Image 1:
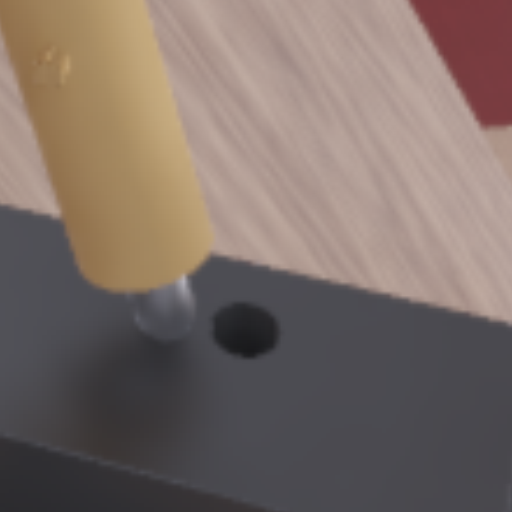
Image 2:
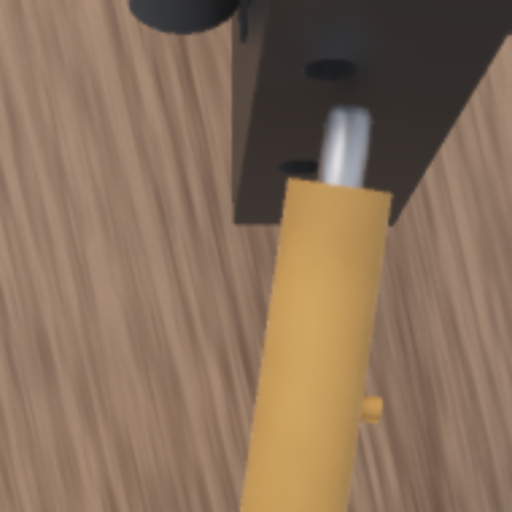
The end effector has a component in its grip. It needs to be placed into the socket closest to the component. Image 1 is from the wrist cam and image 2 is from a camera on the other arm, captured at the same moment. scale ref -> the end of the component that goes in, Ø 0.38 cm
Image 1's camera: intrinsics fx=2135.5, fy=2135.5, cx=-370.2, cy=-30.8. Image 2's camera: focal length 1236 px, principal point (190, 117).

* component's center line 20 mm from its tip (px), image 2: (316, 349)
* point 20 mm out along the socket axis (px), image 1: (269, 119)
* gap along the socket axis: 1 mm
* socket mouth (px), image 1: (245, 330)

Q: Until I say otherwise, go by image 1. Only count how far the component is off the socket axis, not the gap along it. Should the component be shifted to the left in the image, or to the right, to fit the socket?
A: It should be shifted to the right.

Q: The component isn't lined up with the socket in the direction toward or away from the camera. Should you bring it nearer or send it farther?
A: Farther

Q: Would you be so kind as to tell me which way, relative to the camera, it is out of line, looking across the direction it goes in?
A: Toward the camera
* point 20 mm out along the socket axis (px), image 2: (339, 320)

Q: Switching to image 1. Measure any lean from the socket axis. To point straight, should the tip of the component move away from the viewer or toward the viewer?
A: away

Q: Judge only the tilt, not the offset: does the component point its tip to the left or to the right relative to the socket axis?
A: right

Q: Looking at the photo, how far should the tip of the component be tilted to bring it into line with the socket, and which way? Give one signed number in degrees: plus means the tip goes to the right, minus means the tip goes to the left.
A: -16.9°
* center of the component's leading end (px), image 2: (351, 106)
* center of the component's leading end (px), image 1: (169, 326)
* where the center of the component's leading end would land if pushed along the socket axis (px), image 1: (168, 339)
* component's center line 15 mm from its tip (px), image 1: (110, 139)
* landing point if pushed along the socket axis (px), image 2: (350, 91)
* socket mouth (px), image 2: (330, 70)
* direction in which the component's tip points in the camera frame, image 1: [0.35, 0.83, 0.43]

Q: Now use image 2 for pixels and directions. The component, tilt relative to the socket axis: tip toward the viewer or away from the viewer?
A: toward

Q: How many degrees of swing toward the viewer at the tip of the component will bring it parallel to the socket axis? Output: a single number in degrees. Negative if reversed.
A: -17.2

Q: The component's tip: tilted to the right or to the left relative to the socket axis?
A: right

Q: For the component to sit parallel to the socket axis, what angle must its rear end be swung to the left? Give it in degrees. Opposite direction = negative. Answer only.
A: -10.3
